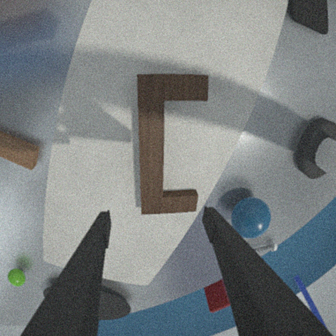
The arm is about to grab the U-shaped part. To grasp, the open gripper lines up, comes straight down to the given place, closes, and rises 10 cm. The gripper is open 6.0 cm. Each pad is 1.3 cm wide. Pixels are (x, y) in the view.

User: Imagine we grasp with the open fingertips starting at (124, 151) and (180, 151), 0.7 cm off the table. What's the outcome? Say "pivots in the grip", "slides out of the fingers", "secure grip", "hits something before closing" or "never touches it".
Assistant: secure grip
